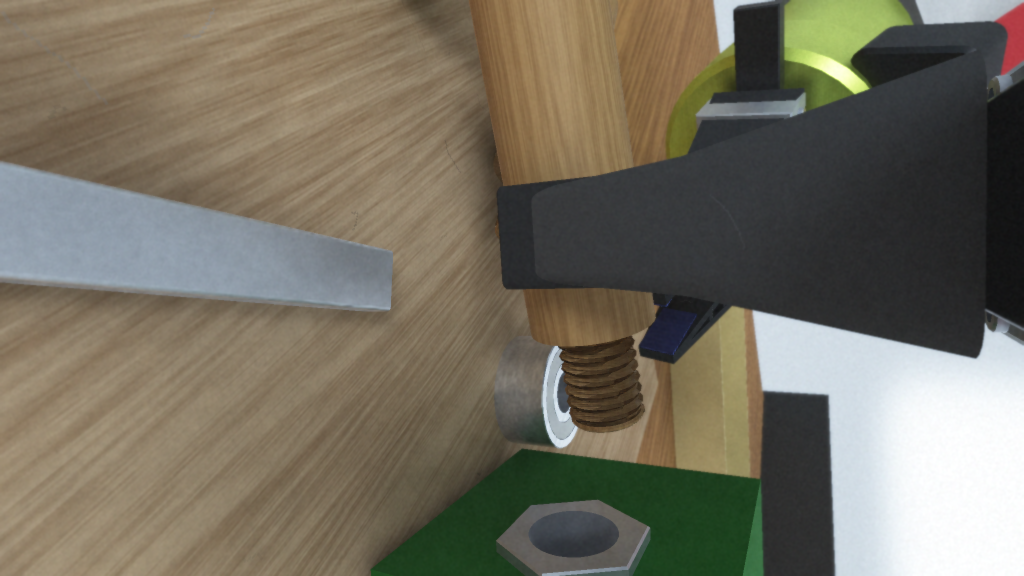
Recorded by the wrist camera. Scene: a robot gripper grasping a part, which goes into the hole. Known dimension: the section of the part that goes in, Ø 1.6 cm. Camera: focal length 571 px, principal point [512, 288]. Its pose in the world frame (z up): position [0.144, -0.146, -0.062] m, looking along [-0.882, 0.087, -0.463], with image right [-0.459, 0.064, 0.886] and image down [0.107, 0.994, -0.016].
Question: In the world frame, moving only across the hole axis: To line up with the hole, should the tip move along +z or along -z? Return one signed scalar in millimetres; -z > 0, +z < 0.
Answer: +3.0
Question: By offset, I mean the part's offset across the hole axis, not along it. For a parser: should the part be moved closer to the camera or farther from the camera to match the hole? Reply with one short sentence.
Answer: It should be moved closer to the camera.
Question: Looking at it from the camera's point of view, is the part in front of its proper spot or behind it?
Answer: behind
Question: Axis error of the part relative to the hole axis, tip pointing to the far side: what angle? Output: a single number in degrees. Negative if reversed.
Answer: +8
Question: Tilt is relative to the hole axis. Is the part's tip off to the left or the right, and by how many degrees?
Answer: The right, 6°
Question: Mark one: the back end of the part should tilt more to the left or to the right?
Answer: right
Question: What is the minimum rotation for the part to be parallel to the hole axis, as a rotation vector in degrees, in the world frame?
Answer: [-3, 0, -10]
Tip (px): [607, 415]
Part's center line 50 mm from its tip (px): [568, 180]
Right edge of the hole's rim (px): [618, 532]
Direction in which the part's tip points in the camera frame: [0.19, 0.96, 0.21]
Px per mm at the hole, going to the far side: 2.7
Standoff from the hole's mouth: 18.8 mm
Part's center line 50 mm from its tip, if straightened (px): [595, 177]
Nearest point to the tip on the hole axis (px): [568, 438]
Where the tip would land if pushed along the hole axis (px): [612, 501]
